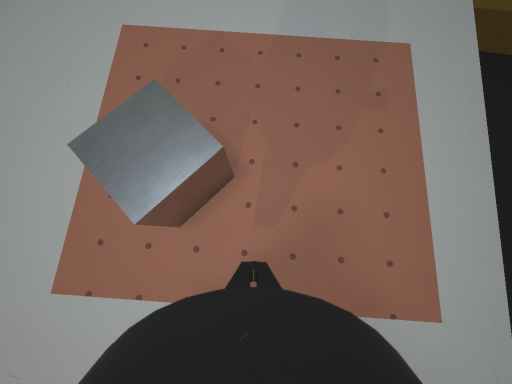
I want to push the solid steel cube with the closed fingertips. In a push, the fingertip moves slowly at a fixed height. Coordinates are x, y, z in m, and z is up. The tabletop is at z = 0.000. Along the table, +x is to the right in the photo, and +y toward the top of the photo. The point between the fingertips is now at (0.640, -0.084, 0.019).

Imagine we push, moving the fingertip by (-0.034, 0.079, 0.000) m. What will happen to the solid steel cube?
It slides, and turns counterclockwise by about 20° (seen from above).

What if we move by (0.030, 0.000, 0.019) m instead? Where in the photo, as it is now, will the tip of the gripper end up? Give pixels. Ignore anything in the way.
(303, 269)

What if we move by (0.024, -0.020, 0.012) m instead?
(292, 302)

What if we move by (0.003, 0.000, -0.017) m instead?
(257, 261)
